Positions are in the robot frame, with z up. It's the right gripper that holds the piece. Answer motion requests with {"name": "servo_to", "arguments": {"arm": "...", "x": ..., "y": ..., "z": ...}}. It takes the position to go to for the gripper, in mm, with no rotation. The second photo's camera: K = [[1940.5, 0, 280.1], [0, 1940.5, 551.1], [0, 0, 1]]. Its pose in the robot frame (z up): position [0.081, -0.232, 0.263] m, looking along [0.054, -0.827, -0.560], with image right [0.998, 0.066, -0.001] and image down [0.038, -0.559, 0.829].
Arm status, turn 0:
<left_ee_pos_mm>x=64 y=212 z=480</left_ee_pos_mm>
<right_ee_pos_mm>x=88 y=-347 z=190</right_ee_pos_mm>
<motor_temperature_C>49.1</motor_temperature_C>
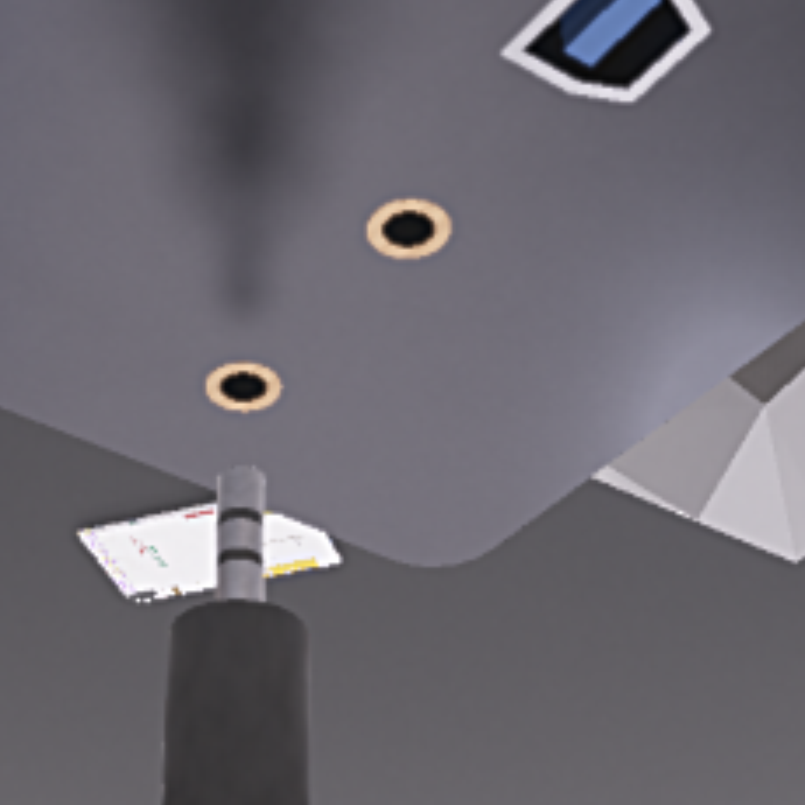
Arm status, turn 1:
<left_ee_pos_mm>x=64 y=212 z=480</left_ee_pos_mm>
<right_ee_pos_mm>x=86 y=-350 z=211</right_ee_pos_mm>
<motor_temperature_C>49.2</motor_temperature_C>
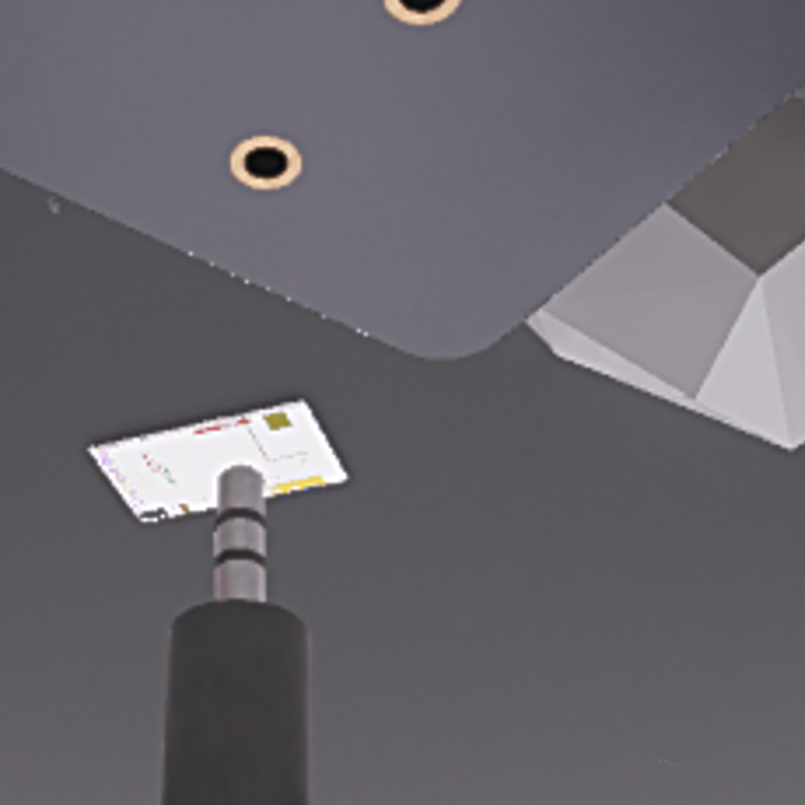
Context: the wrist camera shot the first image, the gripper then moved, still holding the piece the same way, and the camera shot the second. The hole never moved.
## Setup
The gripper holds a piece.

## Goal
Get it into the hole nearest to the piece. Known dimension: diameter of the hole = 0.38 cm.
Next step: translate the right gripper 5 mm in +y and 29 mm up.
{"name": "servo_to", "arguments": {"arm": "right", "x": 86, "y": -345, "z": 240}}
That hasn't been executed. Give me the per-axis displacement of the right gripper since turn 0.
x=-2 y=-3 z=21
